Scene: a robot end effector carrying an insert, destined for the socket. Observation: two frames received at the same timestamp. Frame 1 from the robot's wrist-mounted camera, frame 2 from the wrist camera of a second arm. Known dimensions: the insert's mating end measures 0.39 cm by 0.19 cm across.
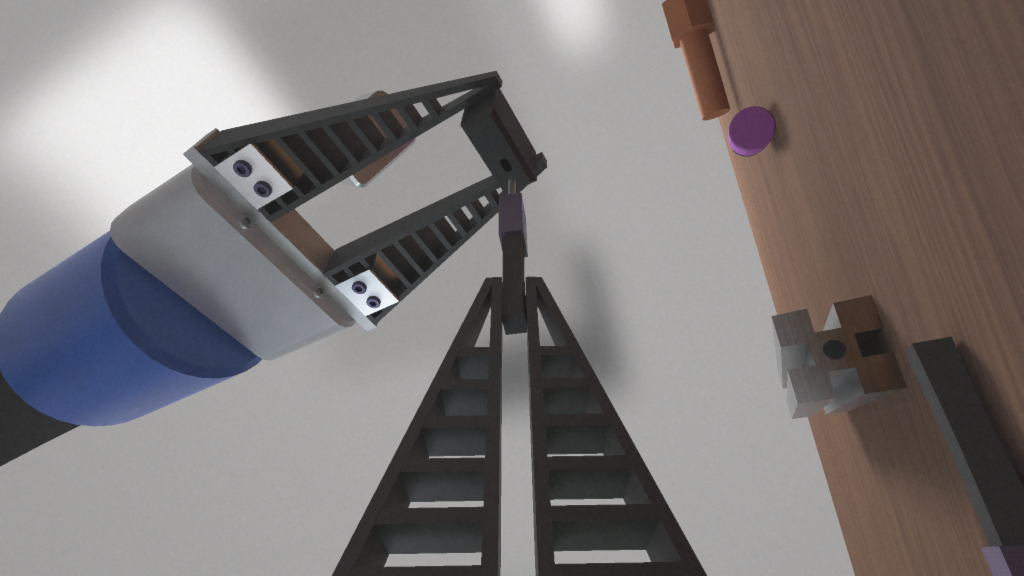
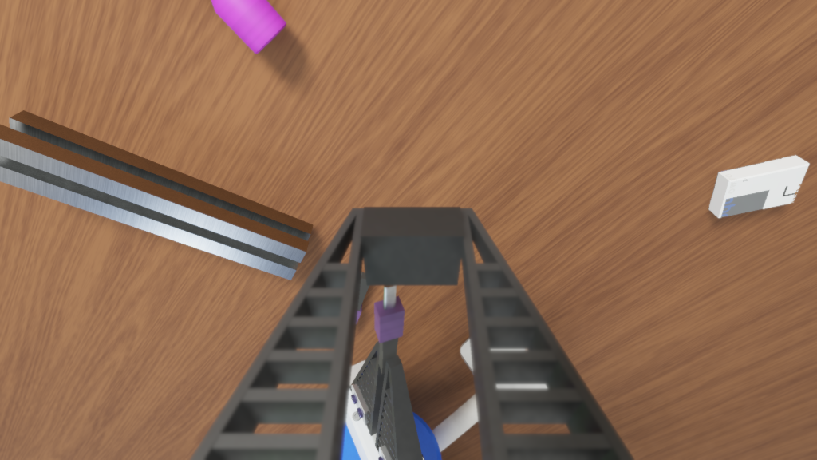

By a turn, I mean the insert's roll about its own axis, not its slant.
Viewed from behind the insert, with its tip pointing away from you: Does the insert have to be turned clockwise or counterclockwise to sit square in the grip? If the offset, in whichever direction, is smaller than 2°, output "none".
clockwise

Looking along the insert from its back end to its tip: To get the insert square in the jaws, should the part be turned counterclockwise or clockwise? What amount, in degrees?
clockwise, 8°
